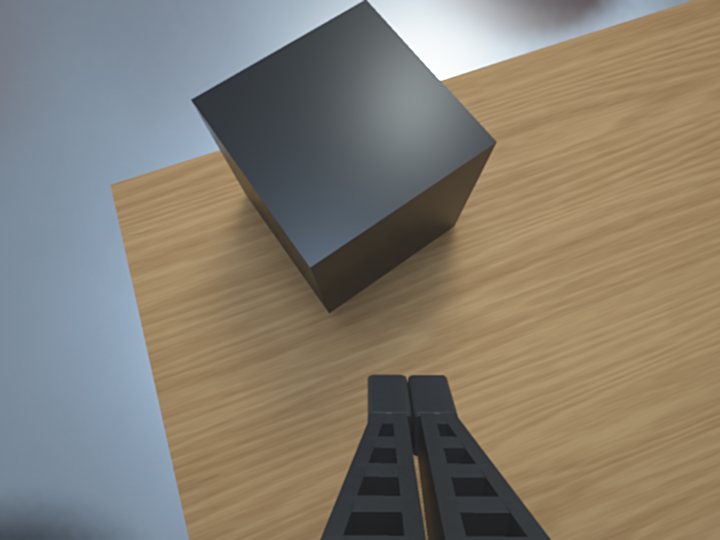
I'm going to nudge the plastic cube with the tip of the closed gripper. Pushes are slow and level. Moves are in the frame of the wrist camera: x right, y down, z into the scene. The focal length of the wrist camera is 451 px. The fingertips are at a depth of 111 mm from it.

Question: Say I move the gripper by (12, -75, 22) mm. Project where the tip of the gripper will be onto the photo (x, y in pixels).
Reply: (440, 120)

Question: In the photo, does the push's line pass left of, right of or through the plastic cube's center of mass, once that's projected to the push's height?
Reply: Right of it

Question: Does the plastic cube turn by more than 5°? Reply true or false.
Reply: true
